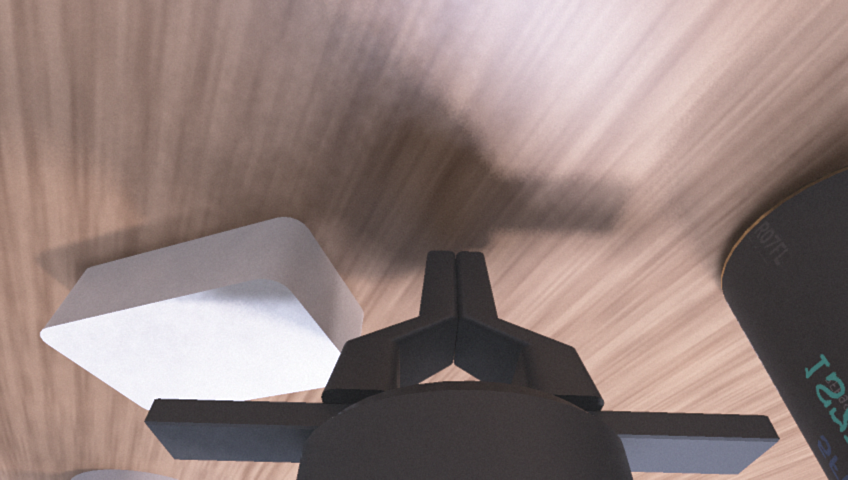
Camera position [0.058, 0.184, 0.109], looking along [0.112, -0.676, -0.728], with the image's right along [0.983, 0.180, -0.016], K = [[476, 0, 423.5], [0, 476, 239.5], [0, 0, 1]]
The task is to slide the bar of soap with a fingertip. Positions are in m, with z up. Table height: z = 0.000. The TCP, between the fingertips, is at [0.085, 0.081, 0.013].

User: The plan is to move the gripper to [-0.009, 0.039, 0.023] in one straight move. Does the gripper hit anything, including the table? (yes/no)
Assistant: yes
